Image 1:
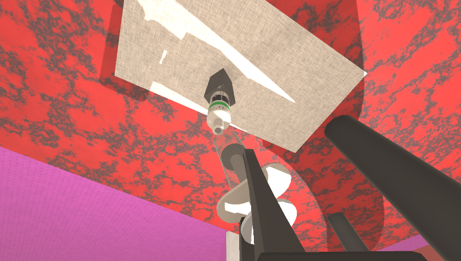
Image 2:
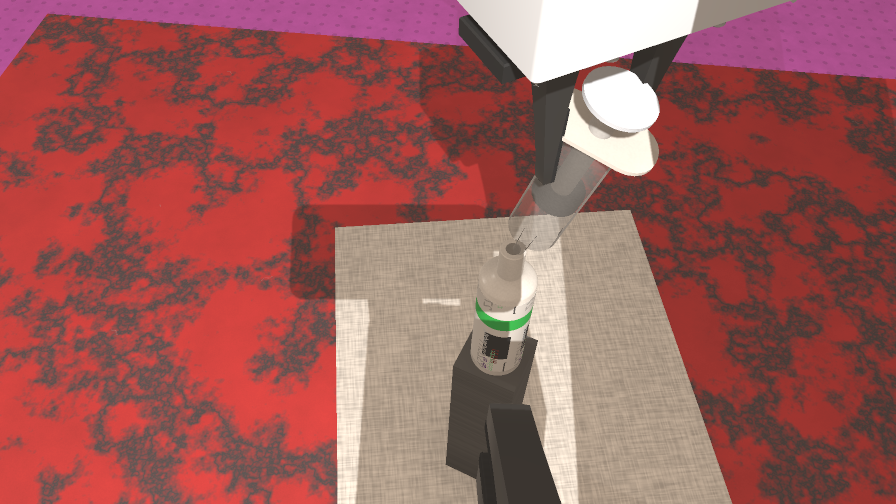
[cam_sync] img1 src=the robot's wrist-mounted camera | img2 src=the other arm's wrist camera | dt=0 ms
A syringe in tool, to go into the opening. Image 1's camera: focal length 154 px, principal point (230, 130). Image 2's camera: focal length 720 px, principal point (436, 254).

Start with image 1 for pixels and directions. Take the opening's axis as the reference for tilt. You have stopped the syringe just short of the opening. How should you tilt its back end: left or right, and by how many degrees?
Left, 12.8°
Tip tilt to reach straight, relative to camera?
7.7° toward the camera.
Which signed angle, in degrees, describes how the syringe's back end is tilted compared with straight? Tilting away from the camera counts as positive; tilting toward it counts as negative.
-7.7°
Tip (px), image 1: (221, 132)
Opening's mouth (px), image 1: (218, 130)
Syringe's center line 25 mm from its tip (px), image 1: (228, 145)
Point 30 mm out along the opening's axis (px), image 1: (216, 150)
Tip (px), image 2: (518, 249)
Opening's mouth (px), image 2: (513, 249)
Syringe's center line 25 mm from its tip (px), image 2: (540, 216)
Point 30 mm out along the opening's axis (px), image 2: (521, 199)
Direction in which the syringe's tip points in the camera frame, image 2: [-0.24, 0.49, 0.84]
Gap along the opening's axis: 2.8 mm
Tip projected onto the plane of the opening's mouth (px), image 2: (517, 254)
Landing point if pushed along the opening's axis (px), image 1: (221, 130)
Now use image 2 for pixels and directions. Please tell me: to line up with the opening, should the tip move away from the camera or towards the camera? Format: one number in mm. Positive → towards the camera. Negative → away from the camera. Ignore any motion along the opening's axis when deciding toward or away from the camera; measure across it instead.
-2.3
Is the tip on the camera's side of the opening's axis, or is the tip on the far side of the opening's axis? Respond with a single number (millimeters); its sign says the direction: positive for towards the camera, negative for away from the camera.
+2.3
